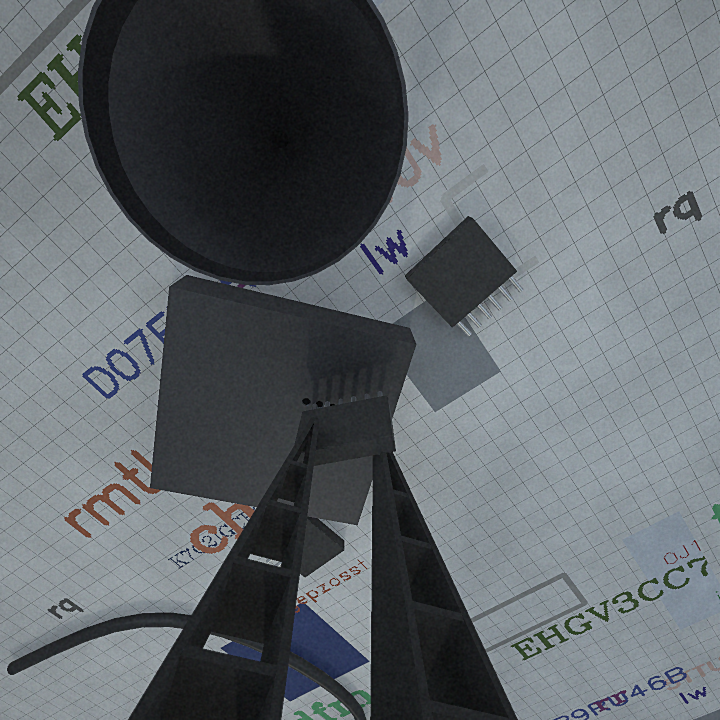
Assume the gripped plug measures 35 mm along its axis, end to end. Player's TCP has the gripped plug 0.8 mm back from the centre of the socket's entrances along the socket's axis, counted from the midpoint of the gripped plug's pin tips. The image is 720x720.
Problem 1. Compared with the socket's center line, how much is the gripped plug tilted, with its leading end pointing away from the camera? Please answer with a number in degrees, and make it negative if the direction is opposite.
0

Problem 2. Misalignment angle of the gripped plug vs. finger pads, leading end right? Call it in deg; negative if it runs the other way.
0

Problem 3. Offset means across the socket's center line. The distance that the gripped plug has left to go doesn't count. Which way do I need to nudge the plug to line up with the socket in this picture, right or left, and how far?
Left, 3 mm

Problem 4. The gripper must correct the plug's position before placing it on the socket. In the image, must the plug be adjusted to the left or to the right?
To the left

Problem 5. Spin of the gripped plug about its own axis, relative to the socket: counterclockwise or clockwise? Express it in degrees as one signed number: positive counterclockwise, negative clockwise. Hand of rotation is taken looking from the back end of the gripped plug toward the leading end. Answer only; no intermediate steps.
+27

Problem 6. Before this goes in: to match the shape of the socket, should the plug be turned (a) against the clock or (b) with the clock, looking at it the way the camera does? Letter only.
b

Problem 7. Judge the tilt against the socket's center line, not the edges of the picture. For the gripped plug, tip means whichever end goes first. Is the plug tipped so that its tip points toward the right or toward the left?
Its tip points toward the right.

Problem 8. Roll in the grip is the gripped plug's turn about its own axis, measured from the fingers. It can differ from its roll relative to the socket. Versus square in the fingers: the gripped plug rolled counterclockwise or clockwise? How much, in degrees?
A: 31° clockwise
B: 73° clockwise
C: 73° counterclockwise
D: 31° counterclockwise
D

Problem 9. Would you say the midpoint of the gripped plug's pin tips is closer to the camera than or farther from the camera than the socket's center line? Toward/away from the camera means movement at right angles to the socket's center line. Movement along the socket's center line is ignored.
Closer

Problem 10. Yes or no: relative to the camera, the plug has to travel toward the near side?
No
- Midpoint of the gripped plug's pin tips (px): (347, 399)
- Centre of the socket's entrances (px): (338, 408)
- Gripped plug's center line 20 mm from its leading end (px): (345, 427)
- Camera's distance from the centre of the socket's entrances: 17.6 cm
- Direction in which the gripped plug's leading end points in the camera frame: [0.00, -0.38, 0.92]
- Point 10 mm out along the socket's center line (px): (338, 422)
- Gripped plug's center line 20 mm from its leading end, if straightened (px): (347, 427)
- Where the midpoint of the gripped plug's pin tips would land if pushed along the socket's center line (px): (347, 398)
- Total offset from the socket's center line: 5 mm
